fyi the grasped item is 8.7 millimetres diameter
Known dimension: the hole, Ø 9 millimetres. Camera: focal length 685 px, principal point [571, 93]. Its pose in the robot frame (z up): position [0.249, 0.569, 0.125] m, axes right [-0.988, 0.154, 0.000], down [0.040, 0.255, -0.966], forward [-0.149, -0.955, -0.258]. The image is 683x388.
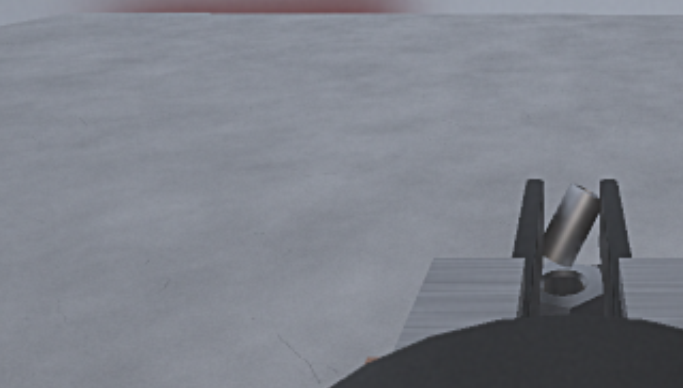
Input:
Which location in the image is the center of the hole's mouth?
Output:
[563, 282]

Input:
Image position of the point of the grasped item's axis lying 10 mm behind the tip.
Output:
[574, 217]

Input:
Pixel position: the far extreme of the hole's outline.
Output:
[563, 271]

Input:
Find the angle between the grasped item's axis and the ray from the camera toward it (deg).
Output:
80

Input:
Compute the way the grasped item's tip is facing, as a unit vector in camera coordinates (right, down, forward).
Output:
[-0.46, 0.88, -0.04]

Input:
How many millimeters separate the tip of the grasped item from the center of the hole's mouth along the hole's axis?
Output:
5.4 mm

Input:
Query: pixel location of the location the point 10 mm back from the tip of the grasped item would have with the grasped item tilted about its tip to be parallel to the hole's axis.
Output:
[553, 215]

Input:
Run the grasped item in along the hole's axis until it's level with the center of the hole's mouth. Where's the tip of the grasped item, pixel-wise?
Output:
[553, 280]

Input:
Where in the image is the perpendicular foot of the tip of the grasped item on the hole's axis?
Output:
[563, 259]

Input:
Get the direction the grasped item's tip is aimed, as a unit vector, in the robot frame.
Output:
[0.50, 0.19, -0.84]

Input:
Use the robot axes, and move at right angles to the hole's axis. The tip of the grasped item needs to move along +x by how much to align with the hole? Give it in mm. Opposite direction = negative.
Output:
-1.9

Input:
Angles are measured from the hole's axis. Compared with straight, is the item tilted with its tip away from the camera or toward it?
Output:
It's tilted with its tip toward the camera.

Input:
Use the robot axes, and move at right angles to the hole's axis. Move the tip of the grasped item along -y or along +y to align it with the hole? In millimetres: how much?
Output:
1.2 mm +y

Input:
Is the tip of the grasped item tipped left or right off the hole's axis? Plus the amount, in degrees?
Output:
28° left

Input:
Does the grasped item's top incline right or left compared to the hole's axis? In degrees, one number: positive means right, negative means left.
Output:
28

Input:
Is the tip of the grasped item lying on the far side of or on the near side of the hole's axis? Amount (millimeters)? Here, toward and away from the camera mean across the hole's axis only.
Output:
0.9 mm to the far side

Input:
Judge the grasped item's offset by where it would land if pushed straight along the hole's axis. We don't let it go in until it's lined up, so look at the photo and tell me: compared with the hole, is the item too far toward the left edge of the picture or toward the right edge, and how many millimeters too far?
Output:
Toward the left edge, 2.0 mm

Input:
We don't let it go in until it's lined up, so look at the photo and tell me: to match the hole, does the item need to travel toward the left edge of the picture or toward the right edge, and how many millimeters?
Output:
Toward the right edge, 2.0 mm
